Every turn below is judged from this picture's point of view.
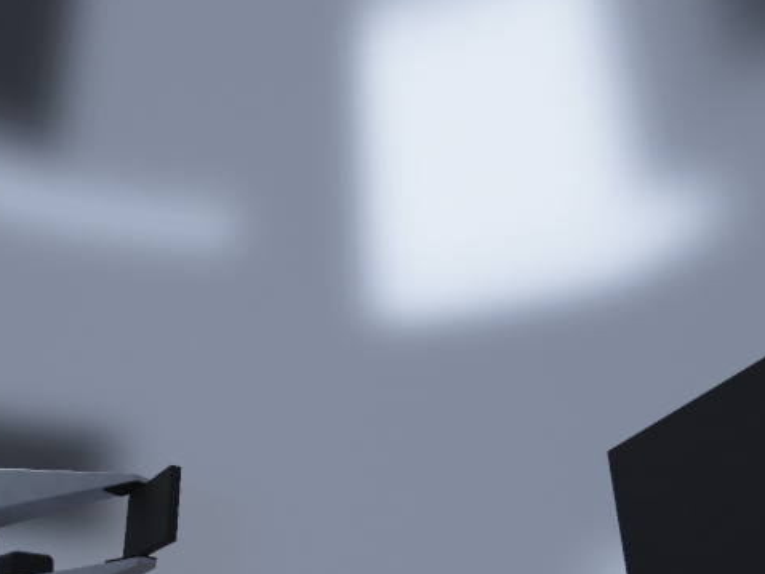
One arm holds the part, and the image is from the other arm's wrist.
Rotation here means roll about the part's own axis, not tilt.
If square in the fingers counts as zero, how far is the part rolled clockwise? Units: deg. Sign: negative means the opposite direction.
8
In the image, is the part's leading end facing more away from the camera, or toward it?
toward
